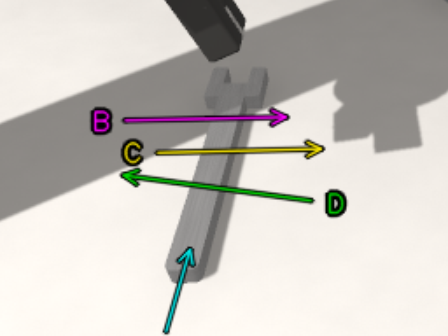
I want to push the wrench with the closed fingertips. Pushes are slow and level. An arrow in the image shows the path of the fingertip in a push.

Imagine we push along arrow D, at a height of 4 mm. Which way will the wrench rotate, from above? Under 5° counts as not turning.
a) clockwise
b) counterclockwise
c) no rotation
a
